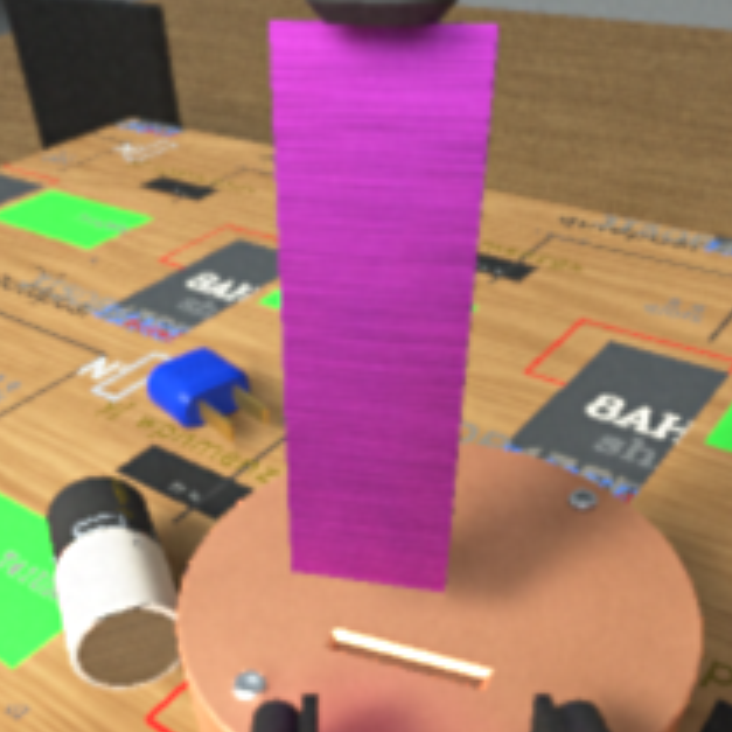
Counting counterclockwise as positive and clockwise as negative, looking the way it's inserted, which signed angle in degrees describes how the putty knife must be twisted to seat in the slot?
-9°
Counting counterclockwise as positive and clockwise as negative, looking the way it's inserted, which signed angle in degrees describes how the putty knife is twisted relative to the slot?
9°
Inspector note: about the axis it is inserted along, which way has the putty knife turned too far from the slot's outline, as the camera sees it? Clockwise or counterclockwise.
counterclockwise
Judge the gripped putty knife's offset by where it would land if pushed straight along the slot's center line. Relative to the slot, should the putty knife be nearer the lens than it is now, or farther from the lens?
Nearer
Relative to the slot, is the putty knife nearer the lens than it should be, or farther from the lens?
Farther
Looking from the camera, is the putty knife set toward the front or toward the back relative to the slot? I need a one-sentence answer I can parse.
It is set toward the back.
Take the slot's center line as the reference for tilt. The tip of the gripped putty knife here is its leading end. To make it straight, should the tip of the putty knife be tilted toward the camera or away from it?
The tip should be tilted 8° away from the camera.
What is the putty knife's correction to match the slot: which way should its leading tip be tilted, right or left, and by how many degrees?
Right, 2 degrees
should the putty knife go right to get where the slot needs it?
yes
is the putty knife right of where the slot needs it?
no
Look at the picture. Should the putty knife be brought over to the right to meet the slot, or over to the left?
right
